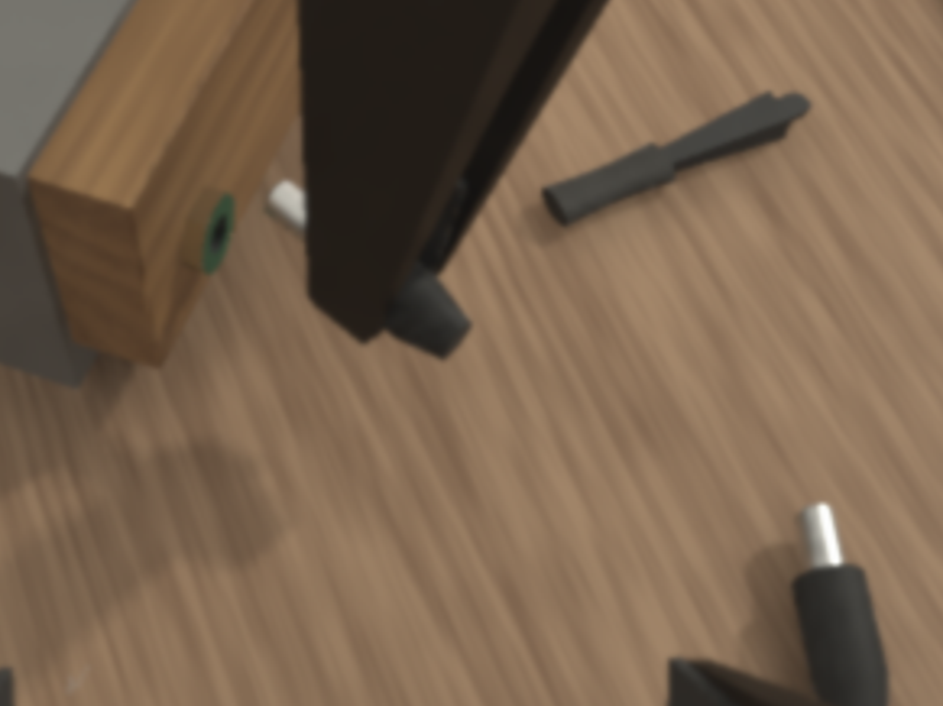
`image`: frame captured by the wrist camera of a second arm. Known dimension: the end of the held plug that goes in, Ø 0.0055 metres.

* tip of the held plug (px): (272, 194)
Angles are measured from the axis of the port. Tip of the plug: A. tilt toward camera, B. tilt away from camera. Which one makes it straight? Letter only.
A
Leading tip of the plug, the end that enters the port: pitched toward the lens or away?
Away
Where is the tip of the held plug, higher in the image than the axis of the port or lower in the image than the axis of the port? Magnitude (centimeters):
0.75 cm higher
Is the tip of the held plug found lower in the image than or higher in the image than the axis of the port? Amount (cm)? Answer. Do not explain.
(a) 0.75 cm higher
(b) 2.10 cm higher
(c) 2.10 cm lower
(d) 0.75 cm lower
a
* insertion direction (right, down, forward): [-0.93, -0.32, 0.18]
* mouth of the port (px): (218, 234)
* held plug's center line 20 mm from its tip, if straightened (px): (408, 234)
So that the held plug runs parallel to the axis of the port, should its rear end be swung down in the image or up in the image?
up
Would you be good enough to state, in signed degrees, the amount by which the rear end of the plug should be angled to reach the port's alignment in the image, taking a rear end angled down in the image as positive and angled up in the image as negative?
-21°
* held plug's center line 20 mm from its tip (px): (382, 281)
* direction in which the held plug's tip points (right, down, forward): [-0.75, -0.64, 0.15]
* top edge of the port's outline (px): (224, 214)
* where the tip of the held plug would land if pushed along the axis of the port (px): (227, 180)
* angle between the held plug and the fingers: 90°
